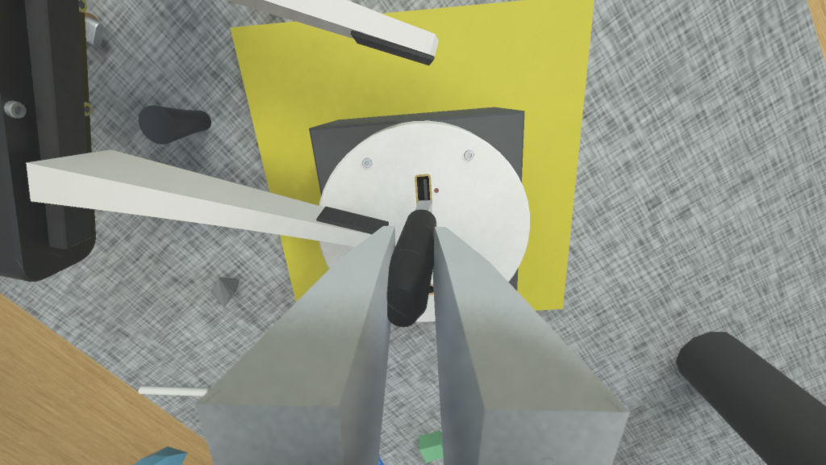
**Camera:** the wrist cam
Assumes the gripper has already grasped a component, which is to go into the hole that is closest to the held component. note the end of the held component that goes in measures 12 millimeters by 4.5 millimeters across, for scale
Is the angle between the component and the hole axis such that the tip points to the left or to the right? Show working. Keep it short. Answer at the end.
Tip at (426, 216)
50 mm back along its center line: (402, 300)
If it were straight, that would be at (432, 295)
The difference has a component of 29.9 px to the left
At about 4.75 px/mm, that's 29.9 / 4.75 = 6.3 mm
Its rear end leans asin(6.3 / 50) = 7° that way, so its tip points to the right
So: Right

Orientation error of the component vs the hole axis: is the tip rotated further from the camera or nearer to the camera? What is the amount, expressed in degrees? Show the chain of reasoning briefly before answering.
Tip at (426, 216)
50 mm back along its center line: (402, 300)
If it were straight, that would be at (432, 295)
The difference has a component of 4.6 px further from the camera
At about 4.08 px/mm, that's 4.6 / 4.08 = 1.1 mm
Its rear end leans asin(1.1 / 50) = 1° that way, so its tip points nearer to the camera
So: Nearer, 1°

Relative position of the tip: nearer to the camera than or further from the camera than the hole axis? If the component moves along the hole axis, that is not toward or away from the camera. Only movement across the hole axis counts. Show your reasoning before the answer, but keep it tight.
Tip at (426, 216), hole at (423, 191)
Gap along the axis ≈ 25.3 mm
Pushed straight in, it lands at (424, 196)
Its miss has a component of 5.6 px further from the camera
Scale that way ≈ 2.35 px/mm
Offset = 5.6 / 2.35 = 2.4 mm
So: Further

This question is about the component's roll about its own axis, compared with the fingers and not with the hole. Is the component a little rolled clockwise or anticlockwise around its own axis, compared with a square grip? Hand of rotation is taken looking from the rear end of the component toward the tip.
Anticlockwise
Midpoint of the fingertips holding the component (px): (414, 251)
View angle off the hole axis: 15°
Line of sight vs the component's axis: 22°
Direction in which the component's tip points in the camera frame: [0.13, -0.40, 0.91]
